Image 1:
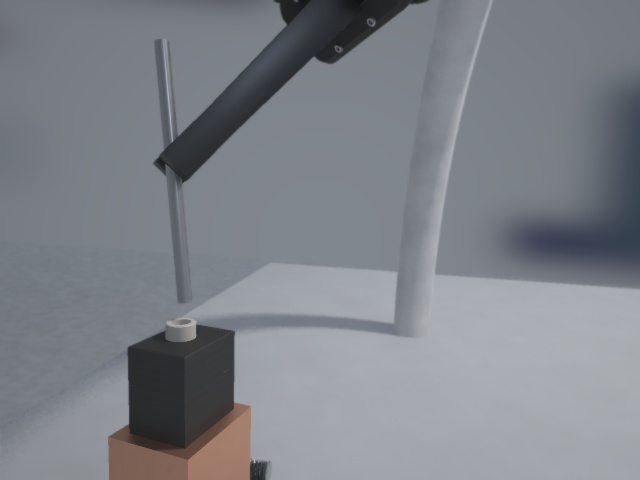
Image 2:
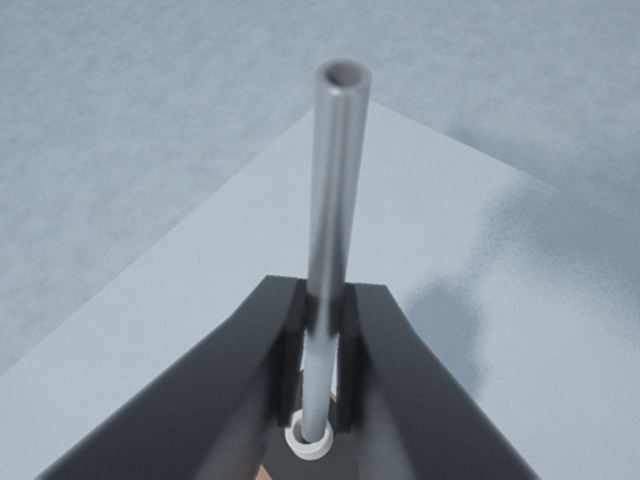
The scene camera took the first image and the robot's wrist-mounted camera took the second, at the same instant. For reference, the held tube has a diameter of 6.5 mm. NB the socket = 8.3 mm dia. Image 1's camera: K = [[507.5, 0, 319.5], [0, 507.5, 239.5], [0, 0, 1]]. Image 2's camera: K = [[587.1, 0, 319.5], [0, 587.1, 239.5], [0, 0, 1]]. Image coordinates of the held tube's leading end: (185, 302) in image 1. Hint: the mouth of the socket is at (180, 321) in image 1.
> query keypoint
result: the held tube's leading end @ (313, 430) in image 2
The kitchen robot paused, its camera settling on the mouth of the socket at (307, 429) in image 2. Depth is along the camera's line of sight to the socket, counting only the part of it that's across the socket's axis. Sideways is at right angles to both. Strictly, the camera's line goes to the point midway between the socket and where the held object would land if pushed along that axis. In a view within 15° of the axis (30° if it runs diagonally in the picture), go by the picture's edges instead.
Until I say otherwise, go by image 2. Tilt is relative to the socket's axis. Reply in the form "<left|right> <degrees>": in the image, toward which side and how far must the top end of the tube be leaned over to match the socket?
left 11

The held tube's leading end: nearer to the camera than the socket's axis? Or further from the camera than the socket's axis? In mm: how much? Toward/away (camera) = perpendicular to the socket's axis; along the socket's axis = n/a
Nearer, 4.1 mm

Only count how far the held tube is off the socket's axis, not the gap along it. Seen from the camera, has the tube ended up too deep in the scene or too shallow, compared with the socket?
Too shallow
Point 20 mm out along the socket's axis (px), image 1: (180, 276)
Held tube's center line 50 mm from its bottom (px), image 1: (175, 189)
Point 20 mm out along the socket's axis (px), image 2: (293, 404)
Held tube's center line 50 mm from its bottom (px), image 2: (320, 344)
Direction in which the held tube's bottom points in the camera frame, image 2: [-0.04, 0.61, 0.79]
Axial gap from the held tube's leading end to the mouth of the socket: 7.4 mm
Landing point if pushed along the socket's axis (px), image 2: (318, 439)
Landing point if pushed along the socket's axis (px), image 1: (185, 319)

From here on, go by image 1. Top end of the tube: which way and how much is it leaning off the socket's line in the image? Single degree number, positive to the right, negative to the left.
-5°
